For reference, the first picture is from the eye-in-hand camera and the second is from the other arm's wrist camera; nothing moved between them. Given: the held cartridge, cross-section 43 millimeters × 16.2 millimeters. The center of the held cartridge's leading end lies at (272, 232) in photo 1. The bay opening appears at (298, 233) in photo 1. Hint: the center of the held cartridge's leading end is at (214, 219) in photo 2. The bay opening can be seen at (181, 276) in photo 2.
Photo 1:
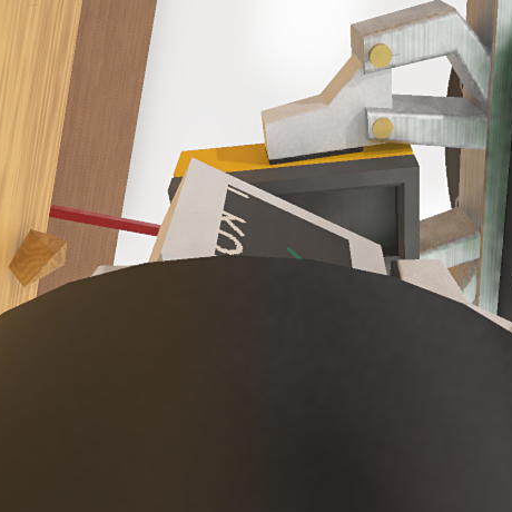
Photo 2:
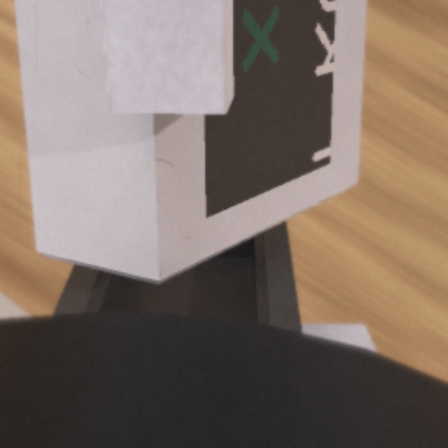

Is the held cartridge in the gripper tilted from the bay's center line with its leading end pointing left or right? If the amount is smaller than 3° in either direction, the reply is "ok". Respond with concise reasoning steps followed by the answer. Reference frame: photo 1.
Leading end at (272, 232)
10 mm back along its center line: (271, 256)
If it were straight, that would be at (271, 256)
The difference has a component of 0.6 px left
At about 5.07 px/mm, that's 0.6 / 5.07 = 0.1 mm
Its back end leans asin(0.1 / 10) = 1° that way, so its leading end points right
Answer: ok

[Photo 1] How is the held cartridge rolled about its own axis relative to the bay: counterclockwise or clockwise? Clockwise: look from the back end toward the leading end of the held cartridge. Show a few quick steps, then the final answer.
Across its leading end, its midline runs from (180, 190) to (357, 270)
Matched to the bay, that would run from (175, 240) to (371, 223)
So it's rolled about 33° clockwise
Answer: Clockwise

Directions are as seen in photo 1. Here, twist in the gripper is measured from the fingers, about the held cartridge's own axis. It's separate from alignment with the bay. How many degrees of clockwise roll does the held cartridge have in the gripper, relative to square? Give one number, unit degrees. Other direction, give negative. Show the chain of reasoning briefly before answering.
Across its leading end, its midline runs from (180, 190) to (357, 270)
Square in the fingers, that would run from (174, 234) to (371, 230)
So it's rolled about 29° clockwise
Answer: +29

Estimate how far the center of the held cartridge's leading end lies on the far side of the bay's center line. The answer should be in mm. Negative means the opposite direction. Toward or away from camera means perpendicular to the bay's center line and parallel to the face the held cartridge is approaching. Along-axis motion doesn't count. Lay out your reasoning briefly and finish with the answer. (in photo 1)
Photo 1: leading end at (272, 232), bay at (298, 233)
Photo 2: leading end at (214, 219), bay at (181, 276)
Let g be the gap along the axis, d the offset away from photo 1's camera, and s the offset to the right in photo 1
s ≈ -5.5 mm
In photo 1 it looks -0.5 mm out along the axis: 0.48 g + 0.88 d + 0.03 s = -0.5
In photo 2 it looks 6.7 mm out along the axis: 0.93 g + 0.06 d - 0.36 s = 6.7
Solving: g = 5.3 mm, d = -3.3 mm
Answer: -3.3
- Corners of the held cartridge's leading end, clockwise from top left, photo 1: (194, 160), (375, 244), (341, 295), (167, 219)
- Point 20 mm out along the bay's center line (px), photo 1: (299, 282)
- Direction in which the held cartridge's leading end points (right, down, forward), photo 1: [0.01, -0.55, 0.84]
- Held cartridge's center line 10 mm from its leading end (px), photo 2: (213, 135)
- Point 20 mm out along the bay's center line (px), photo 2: (179, 103)
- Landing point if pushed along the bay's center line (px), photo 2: (214, 260)
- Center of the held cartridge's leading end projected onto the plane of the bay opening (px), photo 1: (272, 220)

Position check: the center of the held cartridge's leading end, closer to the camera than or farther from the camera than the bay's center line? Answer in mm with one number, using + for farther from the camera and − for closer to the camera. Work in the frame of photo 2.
+5.0

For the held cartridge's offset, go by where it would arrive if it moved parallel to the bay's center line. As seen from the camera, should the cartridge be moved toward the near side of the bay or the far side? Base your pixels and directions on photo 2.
near
